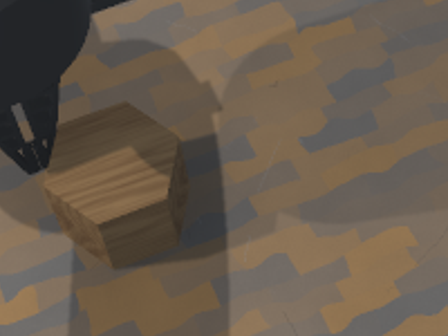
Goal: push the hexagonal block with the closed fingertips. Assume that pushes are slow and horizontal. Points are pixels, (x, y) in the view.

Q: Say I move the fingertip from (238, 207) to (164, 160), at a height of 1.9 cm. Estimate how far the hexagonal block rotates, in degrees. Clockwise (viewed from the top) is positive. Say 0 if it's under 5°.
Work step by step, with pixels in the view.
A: In the view, it goes mostly left.
The center of mass is at (119, 186).
The push's line passes above the center of mass.
Pushing left, above the center of mass, turns it counterclockwise.
Answer: -26
